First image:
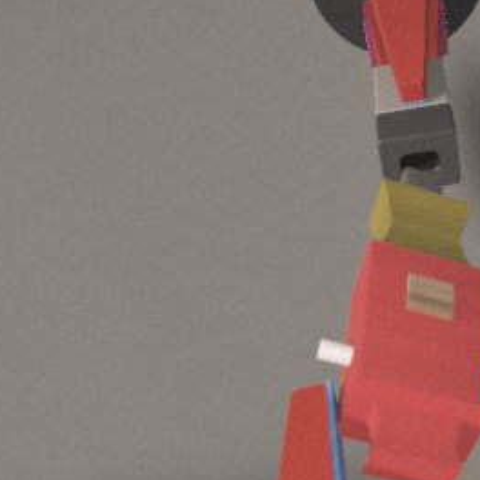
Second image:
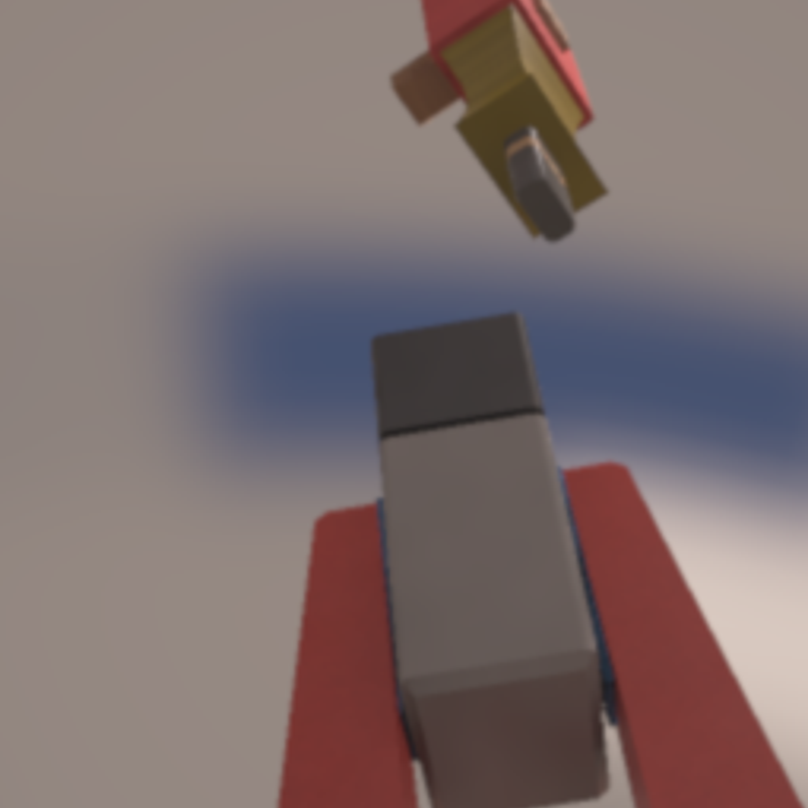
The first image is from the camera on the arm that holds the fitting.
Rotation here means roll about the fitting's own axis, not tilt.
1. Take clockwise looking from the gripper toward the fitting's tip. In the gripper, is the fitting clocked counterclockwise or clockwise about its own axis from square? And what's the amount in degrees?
clockwise, 25°
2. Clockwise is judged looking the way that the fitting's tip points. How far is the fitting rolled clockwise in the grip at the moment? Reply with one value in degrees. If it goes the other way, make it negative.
25
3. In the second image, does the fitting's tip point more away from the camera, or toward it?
toward
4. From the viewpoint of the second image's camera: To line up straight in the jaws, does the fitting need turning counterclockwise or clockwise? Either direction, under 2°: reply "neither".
clockwise
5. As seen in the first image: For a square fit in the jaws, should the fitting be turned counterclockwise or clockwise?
counterclockwise
